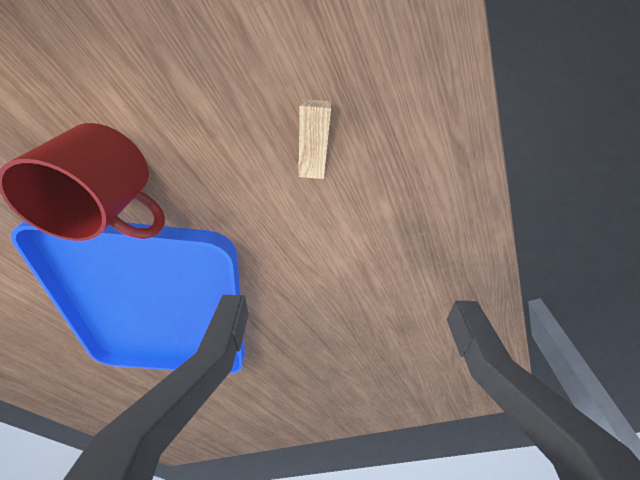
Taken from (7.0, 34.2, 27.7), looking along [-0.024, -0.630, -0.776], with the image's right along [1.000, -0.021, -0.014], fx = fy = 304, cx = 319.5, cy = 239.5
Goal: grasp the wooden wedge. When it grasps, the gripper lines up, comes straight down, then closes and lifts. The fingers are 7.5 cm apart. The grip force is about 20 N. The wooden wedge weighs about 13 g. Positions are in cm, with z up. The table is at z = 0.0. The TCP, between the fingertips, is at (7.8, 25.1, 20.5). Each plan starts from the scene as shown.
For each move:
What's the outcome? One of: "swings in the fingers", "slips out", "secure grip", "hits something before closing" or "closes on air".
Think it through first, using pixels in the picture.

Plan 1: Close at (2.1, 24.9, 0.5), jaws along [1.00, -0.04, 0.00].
Open fingertips: (228, 127) and (312, 130)
Their height above the table: 0.5 cm
Way in: a finger hits the wooden wedge at (321, 128).
Answer: hits something before closing

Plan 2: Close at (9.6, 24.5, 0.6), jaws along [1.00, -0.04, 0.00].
Open fingertips: (312, 131) and (396, 133)
Their height above the table: 0.6 cm
Way in: a finger hits the wooden wedge at (311, 129).
Answer: hits something before closing

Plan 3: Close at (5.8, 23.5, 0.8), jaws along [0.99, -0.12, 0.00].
Open fingertips: (271, 140) and (353, 148)
Their height above the table: 0.8 cm
Way in: clear.
The fingers overlap it by 0.5 cm from their tips.
Width at the pads: 2.4 cm
Once gripped, the pads press on it head-on.
Weight: about 13 g
Center of mass: (313, 134), 0.8 cm horizontally from the middle of where it's gripped
The pads can hold that.
Answer: secure grip

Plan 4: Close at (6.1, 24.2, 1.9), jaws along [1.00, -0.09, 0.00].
Open fingertips: (272, 138) and (359, 144)
Their height above the table: 1.9 cm
Way in: clear.
Between the pads: nothing. They close 0.4 cm short of it.
Answer: closes on air

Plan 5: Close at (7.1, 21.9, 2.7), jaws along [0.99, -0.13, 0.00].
Open fingertips: (285, 165) and (368, 174)
Their height above the table: 2.7 cm
Way in: clear.
Between the pads: nothing. They close 1.7 cm short of it.
Answer: closes on air
